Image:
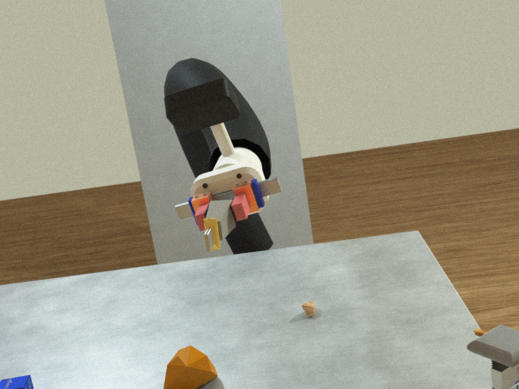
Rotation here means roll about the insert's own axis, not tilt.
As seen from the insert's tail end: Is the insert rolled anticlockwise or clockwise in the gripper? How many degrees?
Anticlockwise, 12 degrees
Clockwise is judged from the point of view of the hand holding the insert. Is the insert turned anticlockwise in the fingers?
Yes
